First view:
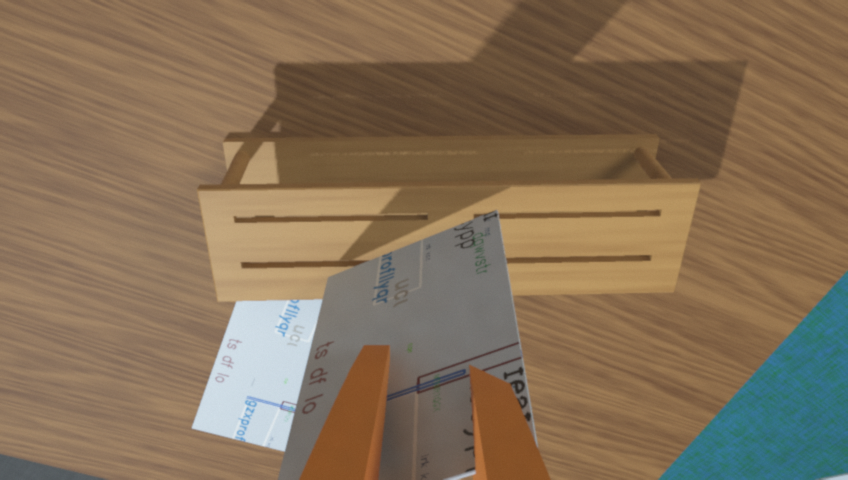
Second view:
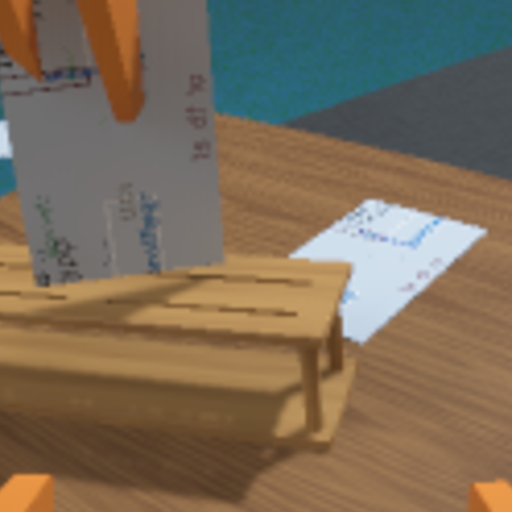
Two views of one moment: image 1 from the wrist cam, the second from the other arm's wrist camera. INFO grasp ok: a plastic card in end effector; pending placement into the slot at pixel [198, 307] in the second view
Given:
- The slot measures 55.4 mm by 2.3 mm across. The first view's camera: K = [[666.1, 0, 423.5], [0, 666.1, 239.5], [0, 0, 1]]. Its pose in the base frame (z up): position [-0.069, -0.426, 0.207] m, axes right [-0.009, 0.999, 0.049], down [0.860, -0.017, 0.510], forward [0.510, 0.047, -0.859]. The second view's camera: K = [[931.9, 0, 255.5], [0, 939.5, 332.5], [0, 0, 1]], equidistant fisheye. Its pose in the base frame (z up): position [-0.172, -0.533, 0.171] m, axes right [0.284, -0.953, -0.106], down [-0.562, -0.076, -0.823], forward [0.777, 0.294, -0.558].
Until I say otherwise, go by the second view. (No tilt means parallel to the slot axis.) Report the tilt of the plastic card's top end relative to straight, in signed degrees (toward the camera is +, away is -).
+2°
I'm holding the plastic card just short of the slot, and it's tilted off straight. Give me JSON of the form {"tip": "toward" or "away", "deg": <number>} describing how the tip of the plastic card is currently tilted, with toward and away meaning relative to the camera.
{"tip": "away", "deg": 2}
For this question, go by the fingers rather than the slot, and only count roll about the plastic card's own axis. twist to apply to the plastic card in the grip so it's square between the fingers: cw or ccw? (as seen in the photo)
cw
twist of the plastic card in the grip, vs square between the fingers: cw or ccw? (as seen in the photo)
ccw
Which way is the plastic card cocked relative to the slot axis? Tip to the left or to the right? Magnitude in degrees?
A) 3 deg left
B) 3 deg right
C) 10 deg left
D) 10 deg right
A
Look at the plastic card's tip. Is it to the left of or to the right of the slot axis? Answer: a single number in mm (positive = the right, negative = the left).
-17
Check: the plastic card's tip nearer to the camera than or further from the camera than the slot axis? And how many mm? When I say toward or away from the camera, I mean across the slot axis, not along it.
further, 16 mm
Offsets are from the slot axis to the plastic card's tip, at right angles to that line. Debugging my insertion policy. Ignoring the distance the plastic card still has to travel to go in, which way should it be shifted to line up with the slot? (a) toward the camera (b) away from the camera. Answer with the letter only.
a
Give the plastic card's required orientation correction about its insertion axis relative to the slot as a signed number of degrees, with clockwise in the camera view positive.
26°
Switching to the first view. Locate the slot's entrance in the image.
(331, 218)
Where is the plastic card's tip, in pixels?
(410, 245)
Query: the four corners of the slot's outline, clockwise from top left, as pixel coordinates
(233, 216), (427, 213), (427, 220), (234, 223)
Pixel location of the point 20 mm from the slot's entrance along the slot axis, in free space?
(326, 254)
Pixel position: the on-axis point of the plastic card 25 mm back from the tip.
(407, 295)
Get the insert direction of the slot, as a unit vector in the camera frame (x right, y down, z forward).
[-0.05, -0.51, 0.86]
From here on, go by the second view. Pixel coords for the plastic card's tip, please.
(130, 275)
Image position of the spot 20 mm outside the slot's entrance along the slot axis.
(188, 242)
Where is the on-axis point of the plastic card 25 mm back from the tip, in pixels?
(119, 195)
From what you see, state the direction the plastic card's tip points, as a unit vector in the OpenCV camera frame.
[0.04, 0.82, 0.57]
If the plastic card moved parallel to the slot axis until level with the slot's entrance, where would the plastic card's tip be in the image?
(133, 289)
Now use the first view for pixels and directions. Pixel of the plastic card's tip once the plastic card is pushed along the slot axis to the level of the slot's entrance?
(409, 237)
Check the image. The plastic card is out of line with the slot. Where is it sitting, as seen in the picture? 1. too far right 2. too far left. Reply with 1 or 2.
1
